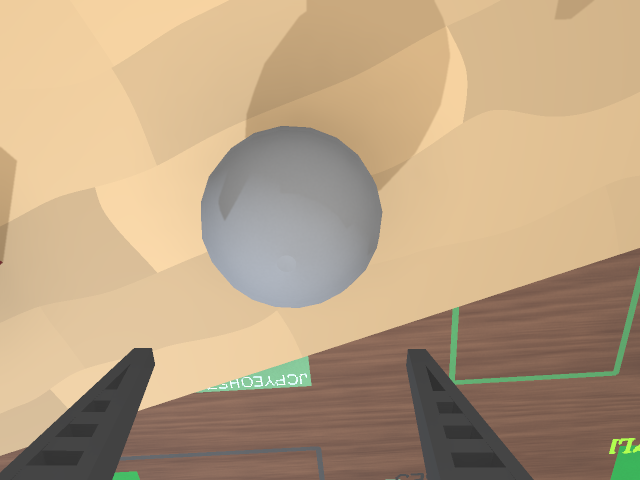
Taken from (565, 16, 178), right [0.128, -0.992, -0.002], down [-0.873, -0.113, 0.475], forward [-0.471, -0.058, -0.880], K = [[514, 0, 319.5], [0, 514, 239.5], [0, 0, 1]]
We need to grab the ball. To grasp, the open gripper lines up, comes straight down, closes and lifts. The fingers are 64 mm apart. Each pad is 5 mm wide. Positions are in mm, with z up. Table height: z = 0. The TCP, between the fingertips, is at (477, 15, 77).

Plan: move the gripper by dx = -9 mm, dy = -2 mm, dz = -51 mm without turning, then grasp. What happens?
A finger catches its edge, and pushes it aside.

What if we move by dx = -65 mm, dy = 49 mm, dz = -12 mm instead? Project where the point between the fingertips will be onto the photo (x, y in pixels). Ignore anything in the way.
(115, 469)
